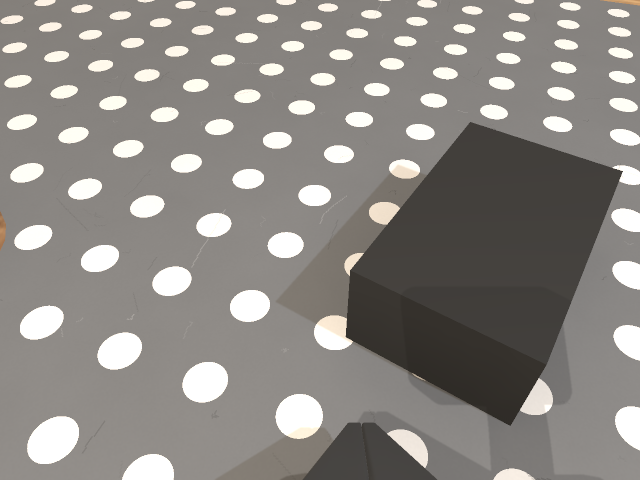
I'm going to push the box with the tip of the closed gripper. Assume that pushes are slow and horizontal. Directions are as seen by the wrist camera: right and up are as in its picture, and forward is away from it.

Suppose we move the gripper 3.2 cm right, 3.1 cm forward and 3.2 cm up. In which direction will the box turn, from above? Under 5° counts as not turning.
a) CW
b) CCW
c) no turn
c
